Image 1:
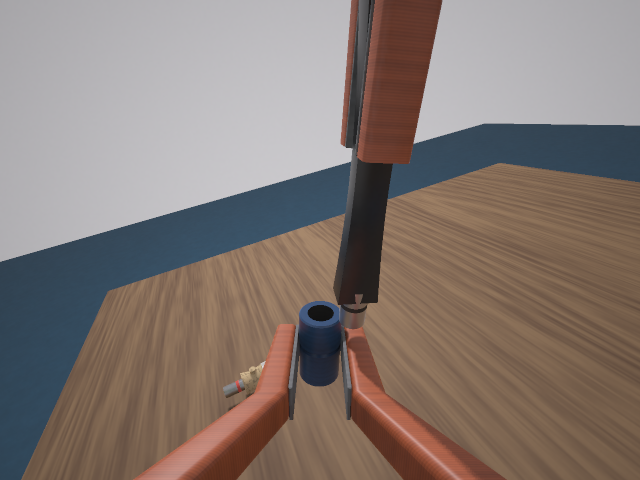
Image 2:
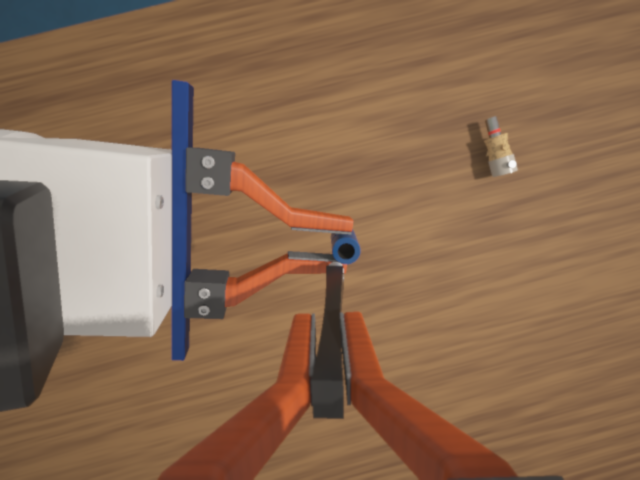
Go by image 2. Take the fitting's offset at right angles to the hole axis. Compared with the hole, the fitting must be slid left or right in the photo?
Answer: Right
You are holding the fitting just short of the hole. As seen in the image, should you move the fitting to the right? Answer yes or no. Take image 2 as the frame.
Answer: Yes
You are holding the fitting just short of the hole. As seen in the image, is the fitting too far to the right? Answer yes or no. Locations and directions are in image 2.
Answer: No
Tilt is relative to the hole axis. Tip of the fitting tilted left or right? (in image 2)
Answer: Right
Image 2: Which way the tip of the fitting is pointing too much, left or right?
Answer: It points too much to the right.
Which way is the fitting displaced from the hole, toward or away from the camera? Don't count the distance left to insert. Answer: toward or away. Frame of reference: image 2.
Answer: away
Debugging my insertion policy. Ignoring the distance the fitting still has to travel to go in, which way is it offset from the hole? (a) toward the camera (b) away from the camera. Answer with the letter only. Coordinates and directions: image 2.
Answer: b
